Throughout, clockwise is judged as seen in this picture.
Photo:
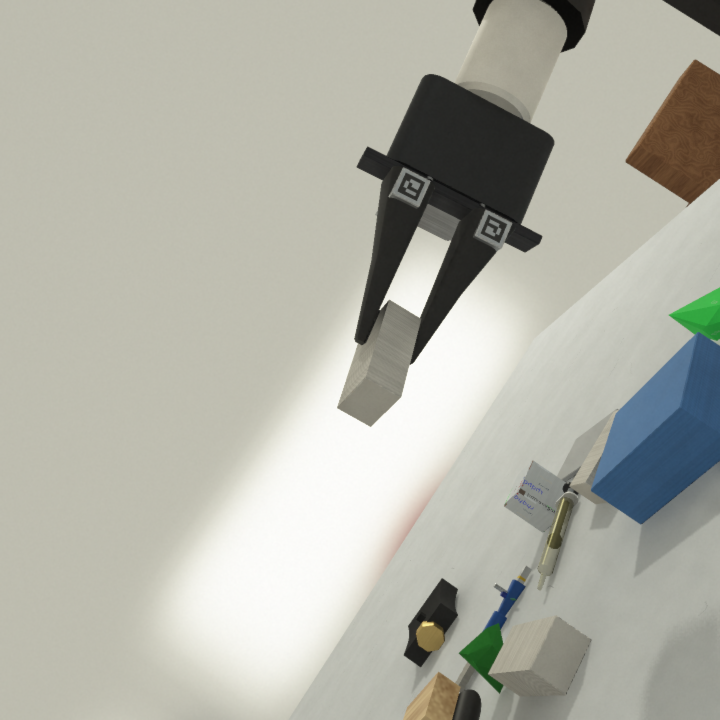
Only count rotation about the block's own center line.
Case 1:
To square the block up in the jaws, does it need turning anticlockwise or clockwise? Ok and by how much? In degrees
Anticlockwise, 6.6 deg
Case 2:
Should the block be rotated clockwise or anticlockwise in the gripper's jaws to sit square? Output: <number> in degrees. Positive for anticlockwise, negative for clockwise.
6.6
